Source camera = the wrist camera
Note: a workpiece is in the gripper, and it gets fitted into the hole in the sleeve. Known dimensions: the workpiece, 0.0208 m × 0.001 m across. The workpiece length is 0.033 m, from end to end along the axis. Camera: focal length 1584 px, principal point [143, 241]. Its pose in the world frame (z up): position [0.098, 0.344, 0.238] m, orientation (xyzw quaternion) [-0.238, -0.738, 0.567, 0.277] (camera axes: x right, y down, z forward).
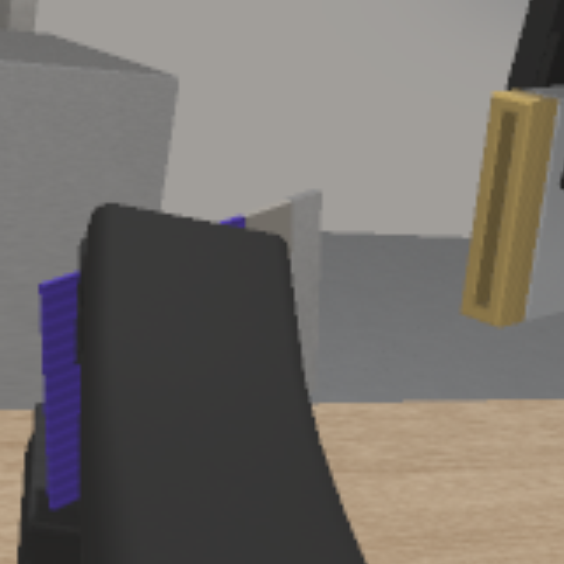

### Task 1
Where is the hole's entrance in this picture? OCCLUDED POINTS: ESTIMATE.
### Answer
[493, 211]
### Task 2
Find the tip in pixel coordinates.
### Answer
[315, 292]
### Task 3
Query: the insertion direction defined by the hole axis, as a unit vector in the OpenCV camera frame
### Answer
[0.74, -0.12, 0.66]
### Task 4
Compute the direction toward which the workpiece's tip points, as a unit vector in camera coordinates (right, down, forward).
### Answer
[0.74, -0.25, 0.62]
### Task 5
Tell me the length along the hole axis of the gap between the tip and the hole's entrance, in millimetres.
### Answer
28.9 mm
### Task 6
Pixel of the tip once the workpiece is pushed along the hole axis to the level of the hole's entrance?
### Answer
[494, 255]
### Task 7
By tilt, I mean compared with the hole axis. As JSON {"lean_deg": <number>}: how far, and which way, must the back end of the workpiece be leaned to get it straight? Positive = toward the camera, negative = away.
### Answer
{"lean_deg": 3}
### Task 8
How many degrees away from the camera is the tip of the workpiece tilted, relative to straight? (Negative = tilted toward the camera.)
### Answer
-3°
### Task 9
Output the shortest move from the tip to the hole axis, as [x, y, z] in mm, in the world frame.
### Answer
[0.4, -1.0, 4.7]
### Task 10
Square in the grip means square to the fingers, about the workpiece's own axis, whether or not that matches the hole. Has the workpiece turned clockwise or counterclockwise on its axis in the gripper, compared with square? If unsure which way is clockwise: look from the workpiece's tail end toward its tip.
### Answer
counterclockwise
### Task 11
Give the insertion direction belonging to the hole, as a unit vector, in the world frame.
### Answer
[-1.00, 0.00, 0.08]
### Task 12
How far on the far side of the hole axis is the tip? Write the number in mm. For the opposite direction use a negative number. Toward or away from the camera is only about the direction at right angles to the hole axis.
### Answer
0.9
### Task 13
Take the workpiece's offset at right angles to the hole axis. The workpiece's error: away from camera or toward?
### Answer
Away from the camera.
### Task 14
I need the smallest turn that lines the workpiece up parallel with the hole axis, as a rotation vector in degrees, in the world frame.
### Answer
[0, -8, 0]
